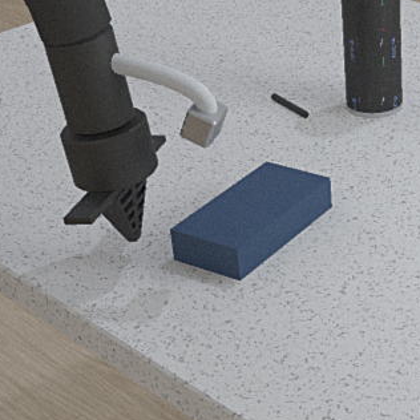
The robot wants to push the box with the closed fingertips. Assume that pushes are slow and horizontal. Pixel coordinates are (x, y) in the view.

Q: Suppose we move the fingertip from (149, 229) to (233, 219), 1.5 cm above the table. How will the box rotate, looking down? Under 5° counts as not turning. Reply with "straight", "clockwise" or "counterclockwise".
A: counterclockwise
